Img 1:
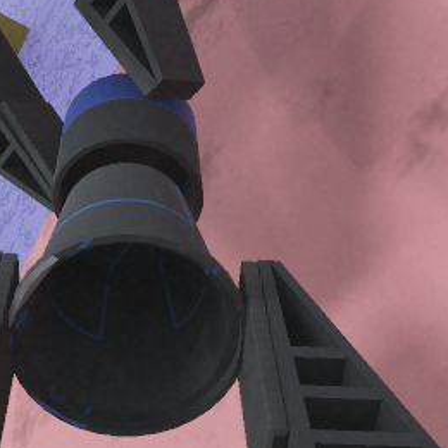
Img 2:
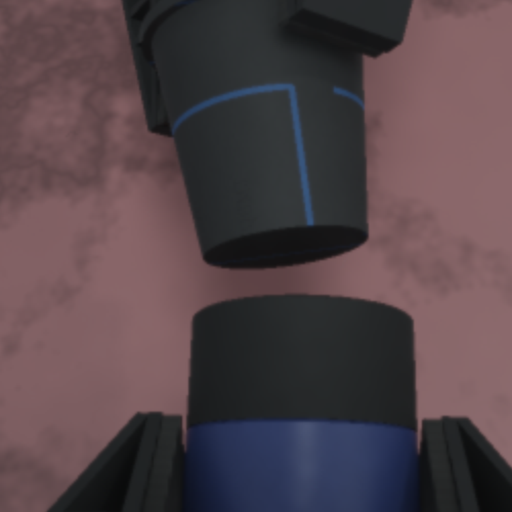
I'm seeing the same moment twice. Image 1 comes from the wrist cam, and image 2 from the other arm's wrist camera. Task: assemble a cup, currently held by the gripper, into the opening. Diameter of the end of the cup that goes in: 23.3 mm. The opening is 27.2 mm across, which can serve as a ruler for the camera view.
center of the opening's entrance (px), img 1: (127, 201)
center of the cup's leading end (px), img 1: (125, 219)
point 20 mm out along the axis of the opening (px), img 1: (124, 270)
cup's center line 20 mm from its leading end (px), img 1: (126, 282)
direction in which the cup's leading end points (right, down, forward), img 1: [0.00, -0.33, 0.94]
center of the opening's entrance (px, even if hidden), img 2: (302, 320)
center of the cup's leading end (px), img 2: (285, 248)
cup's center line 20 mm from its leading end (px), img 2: (268, 116)
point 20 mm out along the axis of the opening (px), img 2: (304, 184)
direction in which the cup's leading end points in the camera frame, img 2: [0.13, 0.95, -0.30]
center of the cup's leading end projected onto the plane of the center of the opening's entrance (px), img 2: (284, 317)
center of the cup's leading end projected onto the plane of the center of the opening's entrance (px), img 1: (126, 188)
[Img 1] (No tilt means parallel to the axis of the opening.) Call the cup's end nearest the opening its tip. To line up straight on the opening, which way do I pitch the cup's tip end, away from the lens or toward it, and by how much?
Toward the lens, 9°
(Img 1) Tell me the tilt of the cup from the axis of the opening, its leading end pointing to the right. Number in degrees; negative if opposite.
-1
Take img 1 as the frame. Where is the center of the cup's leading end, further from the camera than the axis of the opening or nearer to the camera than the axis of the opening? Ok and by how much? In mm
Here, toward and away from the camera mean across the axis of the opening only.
3 mm nearer
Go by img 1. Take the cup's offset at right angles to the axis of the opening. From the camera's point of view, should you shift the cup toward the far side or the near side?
The far side
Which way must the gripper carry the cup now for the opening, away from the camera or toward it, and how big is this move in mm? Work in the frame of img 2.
Away from the camera, 2 mm.
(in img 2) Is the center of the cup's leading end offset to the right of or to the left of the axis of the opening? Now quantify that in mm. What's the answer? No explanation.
2 mm left
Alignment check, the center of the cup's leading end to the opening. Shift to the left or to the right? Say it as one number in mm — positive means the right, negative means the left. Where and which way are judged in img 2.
+2
